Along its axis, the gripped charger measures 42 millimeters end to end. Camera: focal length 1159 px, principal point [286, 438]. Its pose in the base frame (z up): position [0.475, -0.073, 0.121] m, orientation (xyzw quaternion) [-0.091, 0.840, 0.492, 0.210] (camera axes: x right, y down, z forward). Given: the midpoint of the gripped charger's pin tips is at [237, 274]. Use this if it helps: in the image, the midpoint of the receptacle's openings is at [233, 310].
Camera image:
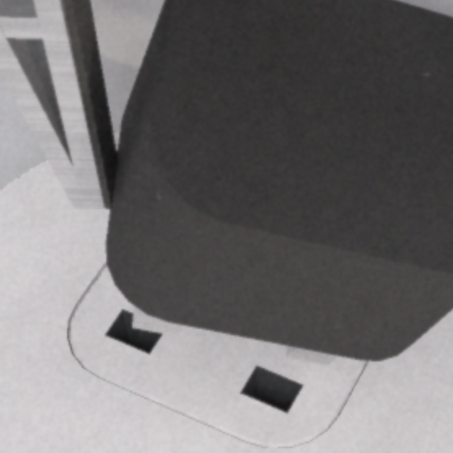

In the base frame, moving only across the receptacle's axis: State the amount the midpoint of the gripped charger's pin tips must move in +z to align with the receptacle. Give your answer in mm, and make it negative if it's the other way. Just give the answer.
2.0
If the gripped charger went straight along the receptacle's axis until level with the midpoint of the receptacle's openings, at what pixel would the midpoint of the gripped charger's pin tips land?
[239, 300]
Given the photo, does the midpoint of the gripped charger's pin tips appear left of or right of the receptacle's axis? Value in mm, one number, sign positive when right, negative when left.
0.9
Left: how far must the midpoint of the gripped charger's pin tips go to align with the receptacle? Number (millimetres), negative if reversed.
0.9
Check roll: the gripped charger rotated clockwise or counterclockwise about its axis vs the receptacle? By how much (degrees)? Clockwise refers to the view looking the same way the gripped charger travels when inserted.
24° counterclockwise
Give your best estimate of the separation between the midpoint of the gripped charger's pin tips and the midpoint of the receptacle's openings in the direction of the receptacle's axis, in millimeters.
6.4
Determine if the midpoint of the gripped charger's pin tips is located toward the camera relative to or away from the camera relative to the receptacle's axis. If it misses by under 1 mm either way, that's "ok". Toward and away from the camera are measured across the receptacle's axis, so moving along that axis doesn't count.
away
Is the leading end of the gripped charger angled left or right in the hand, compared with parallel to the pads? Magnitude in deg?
19° left
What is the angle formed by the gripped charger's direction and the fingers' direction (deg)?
22
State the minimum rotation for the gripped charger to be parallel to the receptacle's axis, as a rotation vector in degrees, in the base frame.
[0, 0, 22]
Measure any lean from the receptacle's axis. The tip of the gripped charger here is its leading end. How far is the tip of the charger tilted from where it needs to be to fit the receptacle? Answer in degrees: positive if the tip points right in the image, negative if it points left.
-18°
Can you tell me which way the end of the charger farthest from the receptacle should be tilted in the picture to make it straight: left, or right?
Left
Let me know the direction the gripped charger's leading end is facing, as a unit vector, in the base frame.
[0.42, 0.91, -0.01]
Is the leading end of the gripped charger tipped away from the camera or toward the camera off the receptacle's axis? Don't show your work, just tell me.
away
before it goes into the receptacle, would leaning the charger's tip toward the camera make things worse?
no
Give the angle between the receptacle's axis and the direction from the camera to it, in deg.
35
